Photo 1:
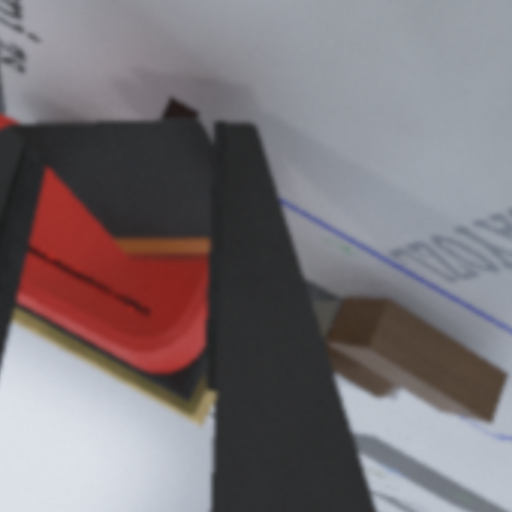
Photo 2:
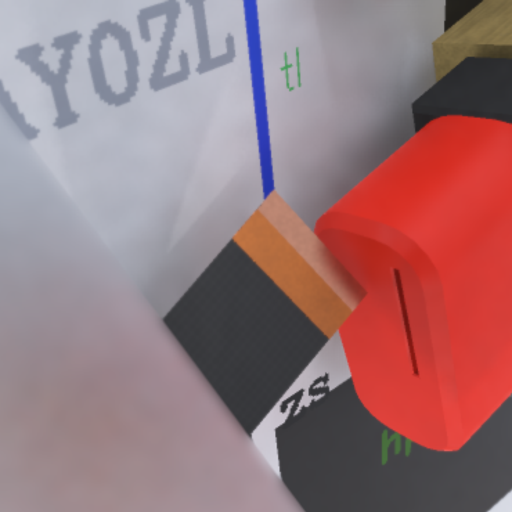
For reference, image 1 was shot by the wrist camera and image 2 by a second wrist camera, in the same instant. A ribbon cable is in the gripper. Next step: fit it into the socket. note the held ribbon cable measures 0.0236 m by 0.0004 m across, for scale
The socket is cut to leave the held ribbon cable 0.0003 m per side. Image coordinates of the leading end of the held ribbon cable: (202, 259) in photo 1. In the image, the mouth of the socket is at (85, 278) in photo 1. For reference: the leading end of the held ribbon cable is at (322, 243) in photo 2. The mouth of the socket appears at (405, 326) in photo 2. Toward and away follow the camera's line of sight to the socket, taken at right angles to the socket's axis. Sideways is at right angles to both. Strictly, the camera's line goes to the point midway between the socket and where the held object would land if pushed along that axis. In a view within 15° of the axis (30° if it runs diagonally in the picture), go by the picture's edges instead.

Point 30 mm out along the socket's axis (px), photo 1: (48, 232)
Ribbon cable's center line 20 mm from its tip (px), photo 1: (169, 213)
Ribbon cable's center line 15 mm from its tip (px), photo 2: (261, 314)
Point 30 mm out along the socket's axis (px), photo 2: (277, 450)
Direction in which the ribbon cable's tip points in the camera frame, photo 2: [0.65, -0.75, 0.09]
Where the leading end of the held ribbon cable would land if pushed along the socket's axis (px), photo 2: (334, 232)
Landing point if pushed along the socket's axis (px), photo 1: (203, 263)
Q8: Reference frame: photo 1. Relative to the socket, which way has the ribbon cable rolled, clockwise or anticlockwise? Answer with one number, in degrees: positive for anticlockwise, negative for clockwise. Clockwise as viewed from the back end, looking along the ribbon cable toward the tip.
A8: 23
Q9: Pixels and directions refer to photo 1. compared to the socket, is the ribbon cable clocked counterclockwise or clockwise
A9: counterclockwise
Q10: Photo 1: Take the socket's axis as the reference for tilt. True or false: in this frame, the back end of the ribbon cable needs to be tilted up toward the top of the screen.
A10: False
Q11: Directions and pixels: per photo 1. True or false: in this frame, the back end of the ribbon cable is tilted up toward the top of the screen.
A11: True
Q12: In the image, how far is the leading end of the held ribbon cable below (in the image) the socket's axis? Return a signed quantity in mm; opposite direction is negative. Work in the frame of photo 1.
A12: -2
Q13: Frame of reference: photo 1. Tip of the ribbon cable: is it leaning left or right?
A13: Right.
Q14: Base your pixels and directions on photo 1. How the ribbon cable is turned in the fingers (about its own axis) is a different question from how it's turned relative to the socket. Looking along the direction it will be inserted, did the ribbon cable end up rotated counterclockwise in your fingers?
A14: No
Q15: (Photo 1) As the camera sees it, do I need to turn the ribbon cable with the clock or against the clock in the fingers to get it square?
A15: against
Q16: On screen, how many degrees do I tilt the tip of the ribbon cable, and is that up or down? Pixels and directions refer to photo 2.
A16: 7°, down
